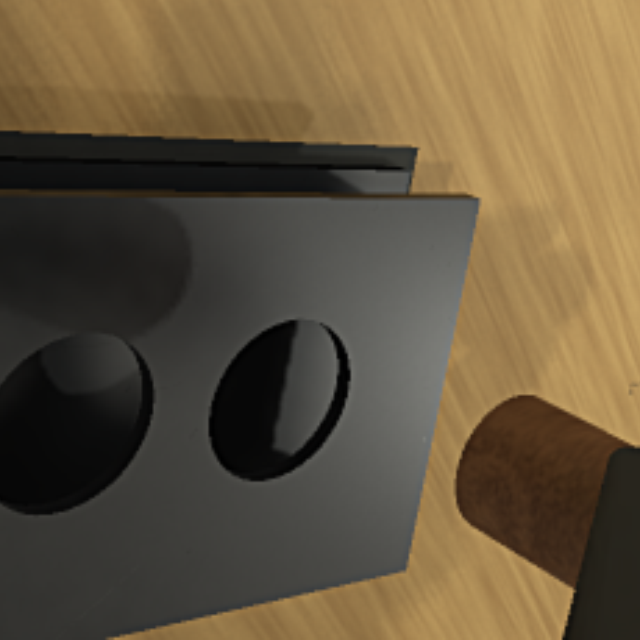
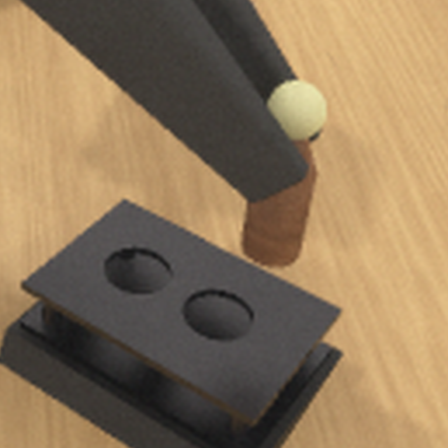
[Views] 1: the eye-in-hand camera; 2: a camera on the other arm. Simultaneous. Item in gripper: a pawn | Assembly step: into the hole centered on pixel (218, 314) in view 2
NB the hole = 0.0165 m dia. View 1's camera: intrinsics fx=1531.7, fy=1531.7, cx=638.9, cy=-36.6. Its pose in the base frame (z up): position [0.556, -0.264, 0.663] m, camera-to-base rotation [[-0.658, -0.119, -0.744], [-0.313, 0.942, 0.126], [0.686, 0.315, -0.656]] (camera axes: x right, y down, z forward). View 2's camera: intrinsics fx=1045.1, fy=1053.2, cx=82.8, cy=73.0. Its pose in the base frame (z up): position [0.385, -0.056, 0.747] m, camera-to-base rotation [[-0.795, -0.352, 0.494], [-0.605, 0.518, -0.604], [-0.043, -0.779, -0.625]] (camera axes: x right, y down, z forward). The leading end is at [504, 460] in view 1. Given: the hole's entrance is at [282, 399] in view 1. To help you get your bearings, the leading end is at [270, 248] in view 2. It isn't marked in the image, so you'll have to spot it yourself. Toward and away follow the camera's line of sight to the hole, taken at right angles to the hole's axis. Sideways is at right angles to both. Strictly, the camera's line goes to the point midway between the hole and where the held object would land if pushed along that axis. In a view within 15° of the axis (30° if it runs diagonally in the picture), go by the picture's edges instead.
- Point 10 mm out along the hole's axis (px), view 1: [341, 436]
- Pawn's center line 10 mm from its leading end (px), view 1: [579, 502]
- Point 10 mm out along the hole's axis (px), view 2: [223, 281]
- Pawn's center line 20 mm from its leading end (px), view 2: [284, 174]
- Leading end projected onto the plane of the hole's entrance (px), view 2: [254, 327]
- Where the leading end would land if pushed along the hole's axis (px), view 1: [354, 375]
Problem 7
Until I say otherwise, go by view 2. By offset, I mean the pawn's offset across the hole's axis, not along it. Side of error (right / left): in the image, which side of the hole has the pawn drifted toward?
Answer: Right
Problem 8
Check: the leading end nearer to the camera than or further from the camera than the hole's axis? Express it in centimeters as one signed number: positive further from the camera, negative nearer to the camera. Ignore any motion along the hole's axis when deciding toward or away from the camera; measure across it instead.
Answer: -0.17
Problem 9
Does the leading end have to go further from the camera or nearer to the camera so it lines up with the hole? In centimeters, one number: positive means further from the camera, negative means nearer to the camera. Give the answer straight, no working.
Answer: +0.17
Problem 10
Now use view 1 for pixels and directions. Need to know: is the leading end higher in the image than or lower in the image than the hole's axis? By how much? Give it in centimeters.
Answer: 0.56 cm higher
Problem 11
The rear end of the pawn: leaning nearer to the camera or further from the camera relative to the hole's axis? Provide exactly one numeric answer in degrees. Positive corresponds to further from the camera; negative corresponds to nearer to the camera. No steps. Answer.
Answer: 0
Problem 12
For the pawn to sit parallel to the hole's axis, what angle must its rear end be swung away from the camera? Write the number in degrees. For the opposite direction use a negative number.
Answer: 0
